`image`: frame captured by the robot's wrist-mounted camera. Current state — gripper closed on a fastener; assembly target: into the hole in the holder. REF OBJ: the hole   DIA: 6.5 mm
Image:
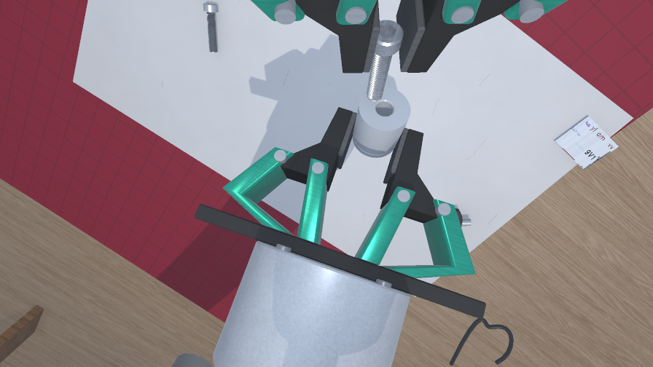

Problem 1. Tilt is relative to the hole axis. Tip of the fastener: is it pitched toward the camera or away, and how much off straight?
Away, 3°

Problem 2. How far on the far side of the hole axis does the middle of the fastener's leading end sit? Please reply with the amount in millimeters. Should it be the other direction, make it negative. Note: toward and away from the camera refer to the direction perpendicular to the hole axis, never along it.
3.2

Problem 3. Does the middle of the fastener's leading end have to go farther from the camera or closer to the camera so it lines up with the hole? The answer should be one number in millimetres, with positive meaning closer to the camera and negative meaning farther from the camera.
3.2

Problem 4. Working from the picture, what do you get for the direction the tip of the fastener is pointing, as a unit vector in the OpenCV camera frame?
[0.02, 0.32, 0.95]

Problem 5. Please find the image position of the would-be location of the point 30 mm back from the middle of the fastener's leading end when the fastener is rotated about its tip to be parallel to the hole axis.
(391, 31)

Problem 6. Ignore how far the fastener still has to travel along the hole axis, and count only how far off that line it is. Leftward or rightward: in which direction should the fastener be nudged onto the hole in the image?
Rightward

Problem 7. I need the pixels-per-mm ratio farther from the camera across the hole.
2.3

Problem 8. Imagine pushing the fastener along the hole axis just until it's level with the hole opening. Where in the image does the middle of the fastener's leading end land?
(373, 97)

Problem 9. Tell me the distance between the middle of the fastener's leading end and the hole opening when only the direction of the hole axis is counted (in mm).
1.5 mm

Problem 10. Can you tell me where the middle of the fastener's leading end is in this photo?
(374, 94)

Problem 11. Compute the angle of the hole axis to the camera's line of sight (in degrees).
35°

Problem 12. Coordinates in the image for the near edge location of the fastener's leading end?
(372, 101)

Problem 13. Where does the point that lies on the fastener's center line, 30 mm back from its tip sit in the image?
(386, 34)

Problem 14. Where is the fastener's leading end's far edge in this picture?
(376, 88)

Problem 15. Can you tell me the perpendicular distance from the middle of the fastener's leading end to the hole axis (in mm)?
6.0 mm
